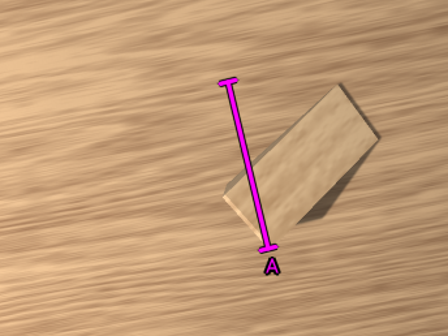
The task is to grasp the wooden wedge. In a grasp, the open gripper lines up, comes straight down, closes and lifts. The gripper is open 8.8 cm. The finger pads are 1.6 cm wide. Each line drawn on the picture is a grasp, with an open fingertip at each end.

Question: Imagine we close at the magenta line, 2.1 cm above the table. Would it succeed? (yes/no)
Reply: yes
